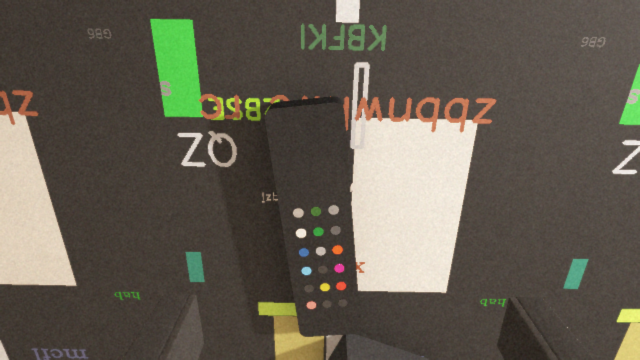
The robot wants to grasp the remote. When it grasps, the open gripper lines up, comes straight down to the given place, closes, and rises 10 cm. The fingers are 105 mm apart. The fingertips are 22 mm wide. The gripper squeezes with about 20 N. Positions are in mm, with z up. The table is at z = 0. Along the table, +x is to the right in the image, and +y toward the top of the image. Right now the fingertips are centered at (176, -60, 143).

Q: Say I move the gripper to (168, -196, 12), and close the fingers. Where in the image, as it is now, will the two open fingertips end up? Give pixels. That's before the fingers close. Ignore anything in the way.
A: (261, 328) and (390, 329)

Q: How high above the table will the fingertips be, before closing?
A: 12 mm

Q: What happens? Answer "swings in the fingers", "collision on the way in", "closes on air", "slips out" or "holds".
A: holds
